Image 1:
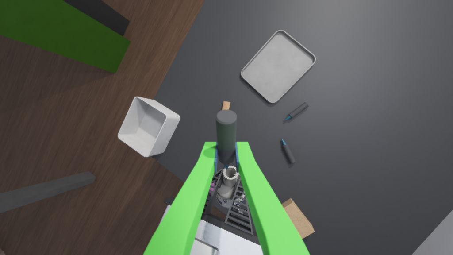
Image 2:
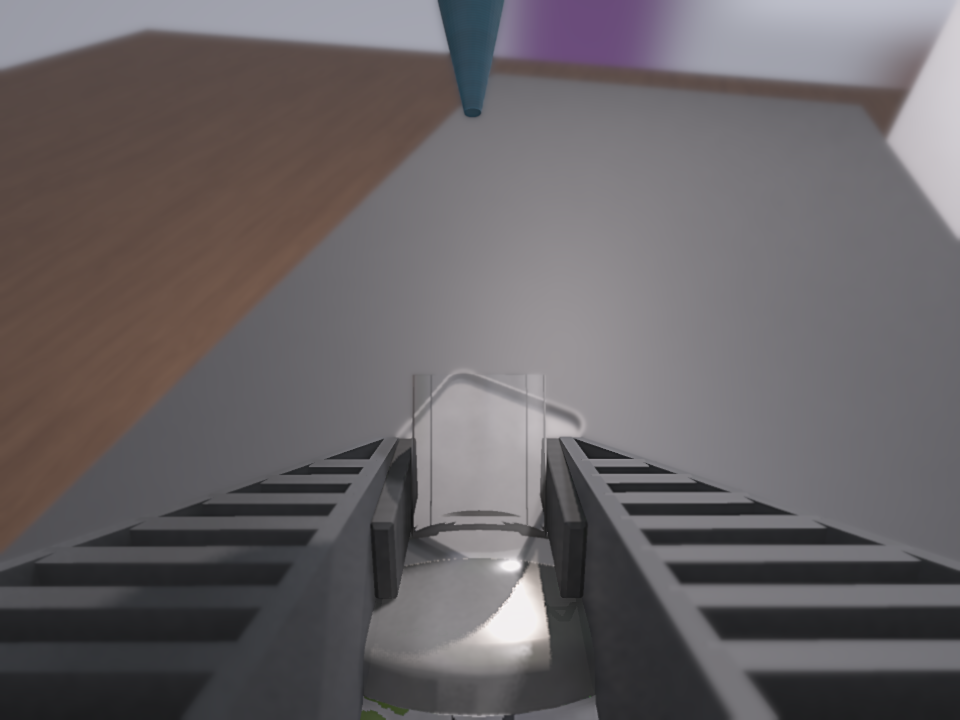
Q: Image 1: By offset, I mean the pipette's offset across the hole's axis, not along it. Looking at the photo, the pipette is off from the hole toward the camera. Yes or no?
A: Yes
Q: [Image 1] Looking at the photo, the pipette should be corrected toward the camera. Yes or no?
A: No
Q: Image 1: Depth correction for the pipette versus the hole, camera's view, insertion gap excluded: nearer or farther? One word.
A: farther
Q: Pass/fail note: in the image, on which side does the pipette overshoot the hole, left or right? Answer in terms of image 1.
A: Left
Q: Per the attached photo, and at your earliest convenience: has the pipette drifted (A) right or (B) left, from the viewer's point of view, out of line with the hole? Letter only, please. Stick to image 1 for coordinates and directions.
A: B
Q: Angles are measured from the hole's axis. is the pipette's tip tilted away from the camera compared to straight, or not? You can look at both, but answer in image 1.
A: no
